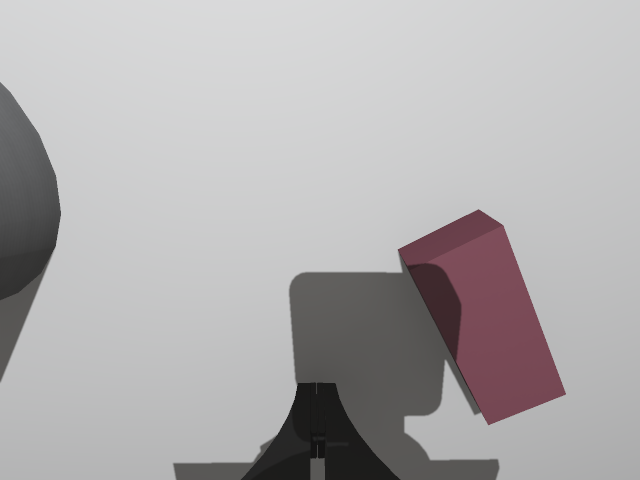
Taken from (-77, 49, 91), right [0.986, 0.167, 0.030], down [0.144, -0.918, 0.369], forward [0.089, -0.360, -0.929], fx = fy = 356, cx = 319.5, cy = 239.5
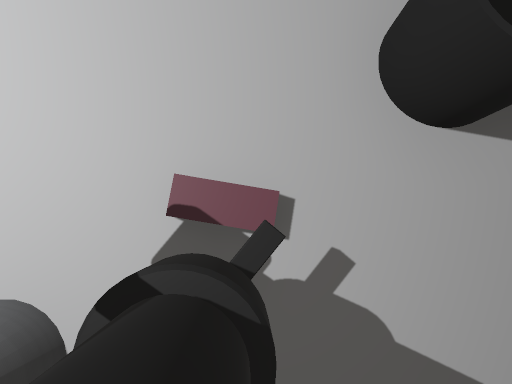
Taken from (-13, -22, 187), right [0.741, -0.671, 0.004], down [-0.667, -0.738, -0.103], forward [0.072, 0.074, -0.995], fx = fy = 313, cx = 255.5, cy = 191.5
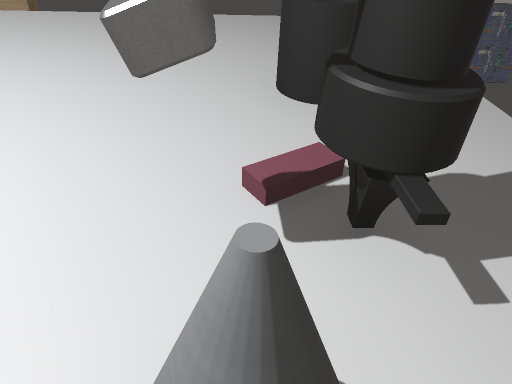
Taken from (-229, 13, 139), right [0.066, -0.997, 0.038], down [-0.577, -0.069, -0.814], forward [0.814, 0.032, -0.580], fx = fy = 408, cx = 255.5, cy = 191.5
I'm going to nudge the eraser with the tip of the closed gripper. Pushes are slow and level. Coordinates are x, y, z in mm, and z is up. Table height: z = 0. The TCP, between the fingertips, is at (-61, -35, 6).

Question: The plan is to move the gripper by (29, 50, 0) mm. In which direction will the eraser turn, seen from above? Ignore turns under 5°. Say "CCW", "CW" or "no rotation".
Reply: CW

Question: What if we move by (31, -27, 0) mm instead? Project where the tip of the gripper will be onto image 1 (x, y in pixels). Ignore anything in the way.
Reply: (391, 462)
